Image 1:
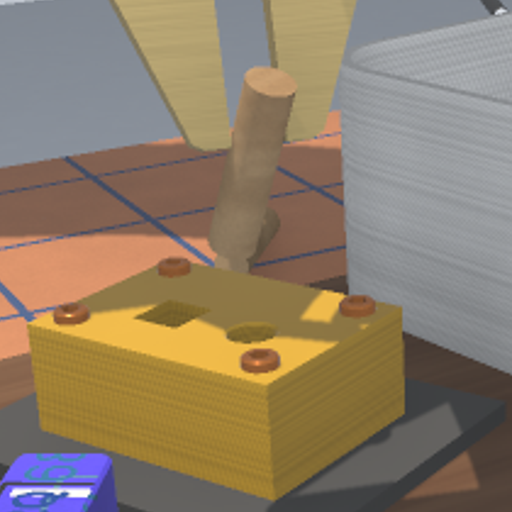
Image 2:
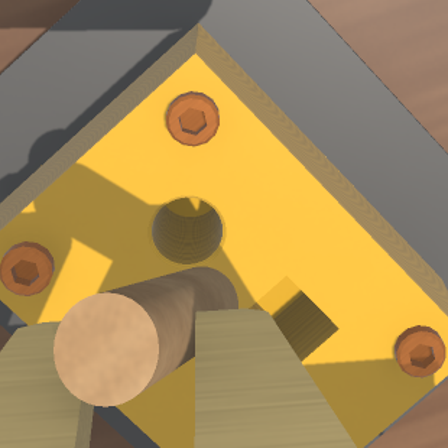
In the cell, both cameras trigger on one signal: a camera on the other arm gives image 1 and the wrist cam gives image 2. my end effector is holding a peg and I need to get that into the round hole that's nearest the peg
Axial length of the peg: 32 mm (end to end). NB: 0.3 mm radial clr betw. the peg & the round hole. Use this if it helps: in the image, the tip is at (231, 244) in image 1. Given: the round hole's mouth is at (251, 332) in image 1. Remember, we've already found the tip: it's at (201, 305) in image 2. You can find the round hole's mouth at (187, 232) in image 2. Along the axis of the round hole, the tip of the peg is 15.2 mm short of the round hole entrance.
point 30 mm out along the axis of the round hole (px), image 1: (238, 159)
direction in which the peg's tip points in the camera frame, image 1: [-0.24, 0.72, 0.65]
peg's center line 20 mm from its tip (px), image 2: (149, 328)
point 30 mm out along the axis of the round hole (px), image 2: (177, 361)
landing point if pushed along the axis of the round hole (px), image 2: (203, 247)
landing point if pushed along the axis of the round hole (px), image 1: (238, 329)

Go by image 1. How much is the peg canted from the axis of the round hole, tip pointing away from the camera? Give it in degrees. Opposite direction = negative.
19.7

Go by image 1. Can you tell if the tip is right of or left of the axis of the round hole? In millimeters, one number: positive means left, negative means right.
2.1

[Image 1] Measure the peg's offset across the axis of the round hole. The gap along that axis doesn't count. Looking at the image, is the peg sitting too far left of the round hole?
Yes

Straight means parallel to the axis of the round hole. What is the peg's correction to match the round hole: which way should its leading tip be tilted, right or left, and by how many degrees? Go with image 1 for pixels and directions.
Right, 14.3 degrees

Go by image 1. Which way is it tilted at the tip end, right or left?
left

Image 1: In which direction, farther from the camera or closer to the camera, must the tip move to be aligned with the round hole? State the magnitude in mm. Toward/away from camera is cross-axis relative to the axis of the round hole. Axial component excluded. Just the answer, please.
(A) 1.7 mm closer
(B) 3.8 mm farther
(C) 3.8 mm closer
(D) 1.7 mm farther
A

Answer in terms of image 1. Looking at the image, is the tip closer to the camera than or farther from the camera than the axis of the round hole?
farther

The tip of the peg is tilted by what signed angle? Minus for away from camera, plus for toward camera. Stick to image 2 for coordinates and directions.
-20.6°

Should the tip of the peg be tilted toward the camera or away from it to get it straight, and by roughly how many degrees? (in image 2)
Toward the camera, 20.6°
